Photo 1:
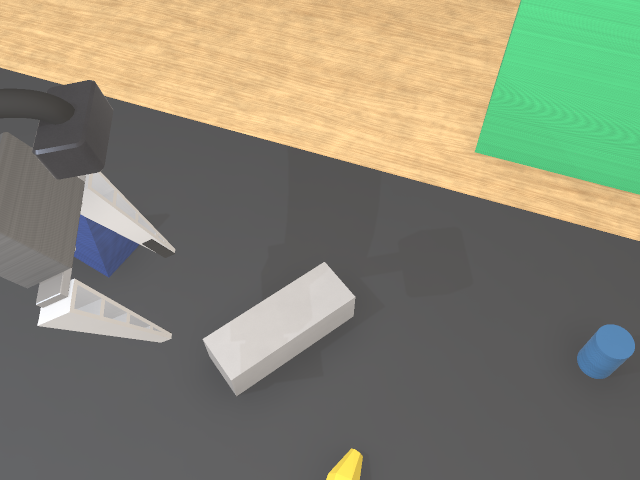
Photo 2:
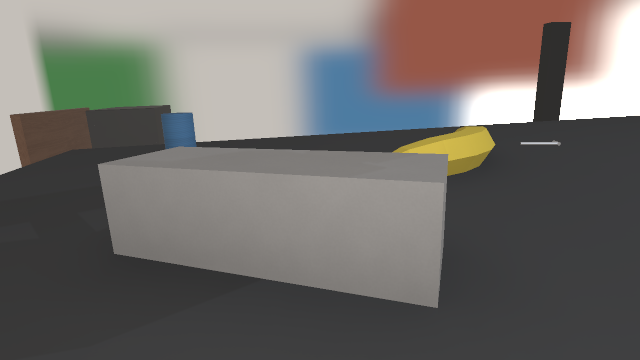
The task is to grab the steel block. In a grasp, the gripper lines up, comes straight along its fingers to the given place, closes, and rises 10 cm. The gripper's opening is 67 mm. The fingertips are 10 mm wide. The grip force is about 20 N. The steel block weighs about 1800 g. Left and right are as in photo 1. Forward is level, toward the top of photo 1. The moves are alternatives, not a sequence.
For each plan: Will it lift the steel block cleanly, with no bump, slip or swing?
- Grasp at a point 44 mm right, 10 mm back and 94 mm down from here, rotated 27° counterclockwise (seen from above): No
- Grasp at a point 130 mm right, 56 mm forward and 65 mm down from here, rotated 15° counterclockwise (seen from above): No
